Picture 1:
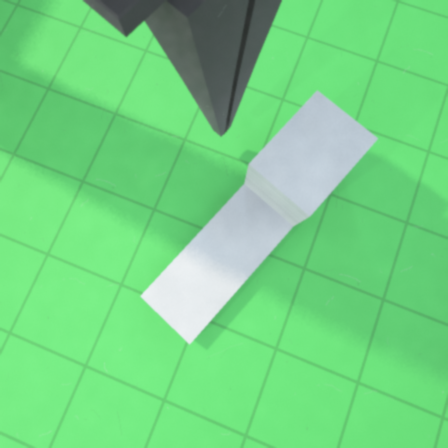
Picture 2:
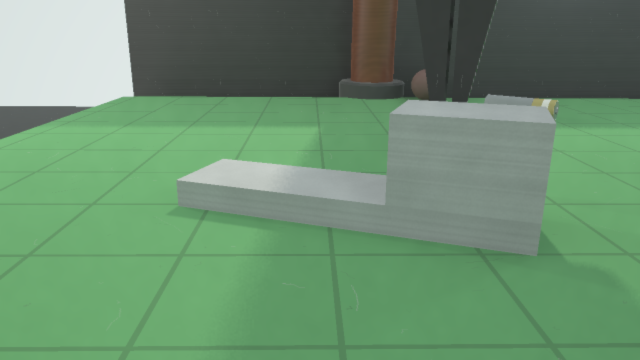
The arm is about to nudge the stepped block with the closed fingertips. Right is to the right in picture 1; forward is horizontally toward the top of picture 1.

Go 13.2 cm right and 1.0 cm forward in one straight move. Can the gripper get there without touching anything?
No
